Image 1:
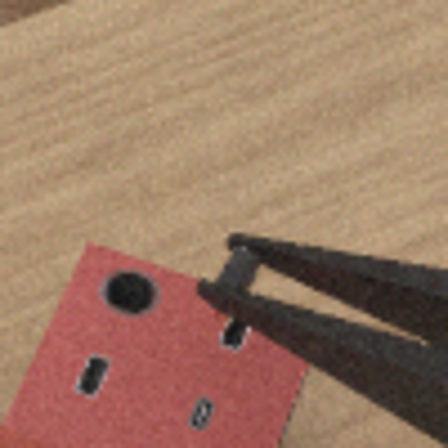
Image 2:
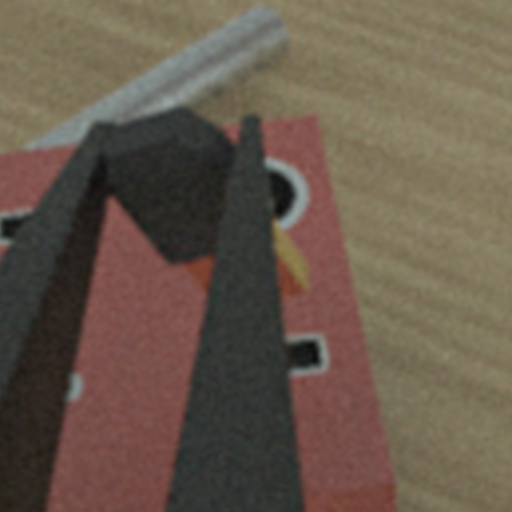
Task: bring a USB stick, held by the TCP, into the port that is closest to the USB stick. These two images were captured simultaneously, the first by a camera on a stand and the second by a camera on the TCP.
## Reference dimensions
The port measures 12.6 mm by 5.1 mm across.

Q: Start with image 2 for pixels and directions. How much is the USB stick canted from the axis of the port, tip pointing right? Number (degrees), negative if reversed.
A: 22
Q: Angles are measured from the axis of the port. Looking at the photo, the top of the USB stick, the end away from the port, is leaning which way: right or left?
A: left
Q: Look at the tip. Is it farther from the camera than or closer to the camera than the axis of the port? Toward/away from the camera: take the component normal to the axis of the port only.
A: Farther
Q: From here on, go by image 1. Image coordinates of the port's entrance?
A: (236, 329)
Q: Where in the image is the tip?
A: (232, 303)
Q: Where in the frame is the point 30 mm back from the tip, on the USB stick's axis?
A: (235, 269)
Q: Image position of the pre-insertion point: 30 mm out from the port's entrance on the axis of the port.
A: (257, 260)
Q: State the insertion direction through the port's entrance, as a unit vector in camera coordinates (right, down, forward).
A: [-0.01, 0.54, 0.84]
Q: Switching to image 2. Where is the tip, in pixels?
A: (266, 291)
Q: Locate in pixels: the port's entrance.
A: (273, 358)
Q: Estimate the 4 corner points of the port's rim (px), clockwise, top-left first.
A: (223, 350), (318, 337), (324, 367), (226, 381)
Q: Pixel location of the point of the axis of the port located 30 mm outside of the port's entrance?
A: (256, 195)
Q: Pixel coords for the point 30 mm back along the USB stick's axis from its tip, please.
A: (147, 136)
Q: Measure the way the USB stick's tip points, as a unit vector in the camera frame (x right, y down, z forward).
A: [0.42, 0.67, 0.61]
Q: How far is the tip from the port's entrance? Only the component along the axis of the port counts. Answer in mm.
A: 10.0 mm
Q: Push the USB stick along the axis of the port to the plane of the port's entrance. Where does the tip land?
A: (271, 341)
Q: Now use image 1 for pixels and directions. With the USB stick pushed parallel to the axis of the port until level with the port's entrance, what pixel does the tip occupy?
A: (226, 325)
